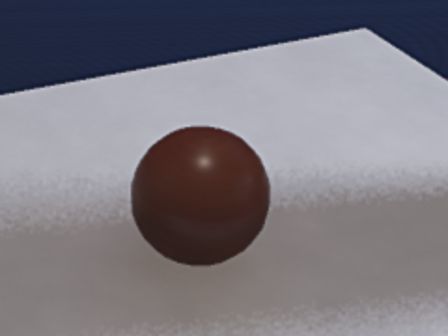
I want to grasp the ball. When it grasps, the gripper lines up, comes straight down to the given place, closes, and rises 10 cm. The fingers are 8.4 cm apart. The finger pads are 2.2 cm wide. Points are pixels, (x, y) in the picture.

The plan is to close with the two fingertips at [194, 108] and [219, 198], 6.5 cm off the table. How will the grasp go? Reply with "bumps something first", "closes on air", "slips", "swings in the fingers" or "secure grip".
slips
